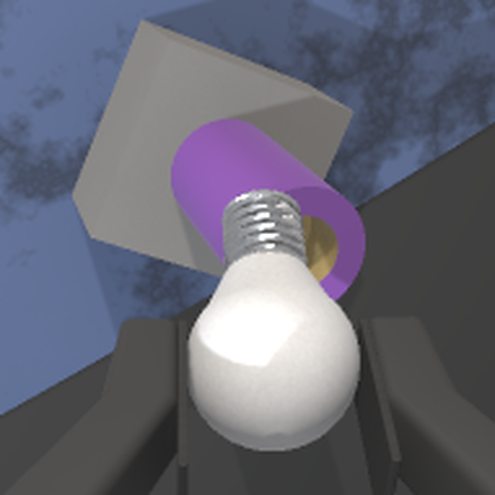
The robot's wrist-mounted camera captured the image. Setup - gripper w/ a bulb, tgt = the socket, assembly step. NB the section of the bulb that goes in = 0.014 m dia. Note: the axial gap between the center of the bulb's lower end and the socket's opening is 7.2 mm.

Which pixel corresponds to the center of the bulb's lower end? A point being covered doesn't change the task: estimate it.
[261, 214]
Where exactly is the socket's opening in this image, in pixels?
[301, 253]
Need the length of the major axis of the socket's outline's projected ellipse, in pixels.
79 px
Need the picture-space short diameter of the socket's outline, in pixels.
68 px
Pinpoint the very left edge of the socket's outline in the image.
[264, 256]
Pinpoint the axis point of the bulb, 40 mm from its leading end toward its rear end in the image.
[276, 419]
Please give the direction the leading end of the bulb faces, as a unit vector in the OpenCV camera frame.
[0.02, -0.73, 0.69]
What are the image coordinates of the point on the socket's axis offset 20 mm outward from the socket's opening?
[343, 297]
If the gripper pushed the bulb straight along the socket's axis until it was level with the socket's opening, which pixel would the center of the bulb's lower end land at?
[248, 201]
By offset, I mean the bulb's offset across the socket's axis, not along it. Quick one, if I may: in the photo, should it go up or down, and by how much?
Down, 10.9 mm
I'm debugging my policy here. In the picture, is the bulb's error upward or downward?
Upward
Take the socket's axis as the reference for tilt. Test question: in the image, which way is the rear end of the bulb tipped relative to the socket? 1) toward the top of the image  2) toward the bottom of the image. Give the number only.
2
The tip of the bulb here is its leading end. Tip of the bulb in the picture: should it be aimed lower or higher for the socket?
lower
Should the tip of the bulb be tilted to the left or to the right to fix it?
The tip should be tilted to the left.
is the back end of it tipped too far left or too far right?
left
